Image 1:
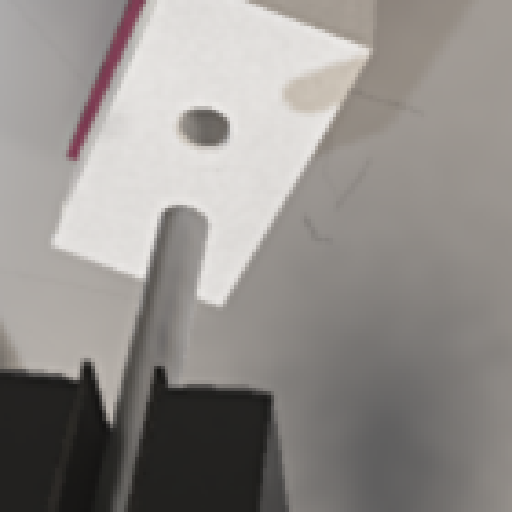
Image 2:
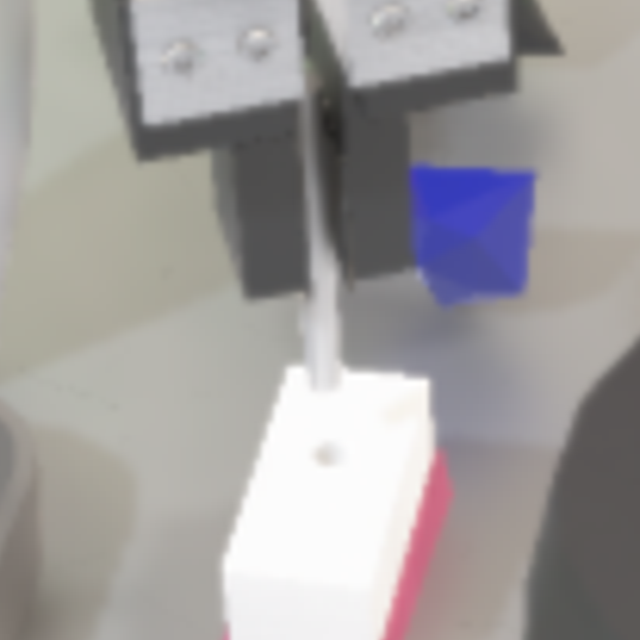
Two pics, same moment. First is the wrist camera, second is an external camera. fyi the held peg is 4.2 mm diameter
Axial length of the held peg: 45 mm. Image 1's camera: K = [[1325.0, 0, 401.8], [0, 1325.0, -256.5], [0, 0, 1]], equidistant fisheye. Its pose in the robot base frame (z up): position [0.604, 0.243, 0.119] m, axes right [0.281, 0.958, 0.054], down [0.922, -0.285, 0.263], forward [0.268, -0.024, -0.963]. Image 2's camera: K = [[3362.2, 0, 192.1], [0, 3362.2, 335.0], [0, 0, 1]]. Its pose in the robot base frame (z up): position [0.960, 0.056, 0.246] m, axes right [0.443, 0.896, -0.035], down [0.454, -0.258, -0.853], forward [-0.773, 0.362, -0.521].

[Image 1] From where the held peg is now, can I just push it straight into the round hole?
Yes. It's lined up and straight, so guide it straight in.
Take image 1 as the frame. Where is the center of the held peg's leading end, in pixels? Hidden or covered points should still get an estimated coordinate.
[184, 223]
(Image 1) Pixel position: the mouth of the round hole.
[204, 129]
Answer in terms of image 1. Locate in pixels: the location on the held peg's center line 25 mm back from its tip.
[130, 481]
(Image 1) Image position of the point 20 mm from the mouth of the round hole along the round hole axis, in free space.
[167, 302]
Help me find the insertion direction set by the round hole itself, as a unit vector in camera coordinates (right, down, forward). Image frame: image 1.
[0.02, -0.42, 0.91]
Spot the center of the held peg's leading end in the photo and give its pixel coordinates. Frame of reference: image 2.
[324, 382]
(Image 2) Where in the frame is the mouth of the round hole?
[329, 452]
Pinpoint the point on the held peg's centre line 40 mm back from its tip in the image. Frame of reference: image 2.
[304, 117]
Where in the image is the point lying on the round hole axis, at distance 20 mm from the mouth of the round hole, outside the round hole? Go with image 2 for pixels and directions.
[320, 329]
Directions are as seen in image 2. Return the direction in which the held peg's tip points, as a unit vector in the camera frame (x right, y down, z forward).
[0.08, 0.74, 0.66]
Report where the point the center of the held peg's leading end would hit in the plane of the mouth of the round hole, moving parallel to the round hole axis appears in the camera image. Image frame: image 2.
[329, 452]
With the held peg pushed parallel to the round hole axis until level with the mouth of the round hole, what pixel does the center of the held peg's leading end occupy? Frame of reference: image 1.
[204, 129]
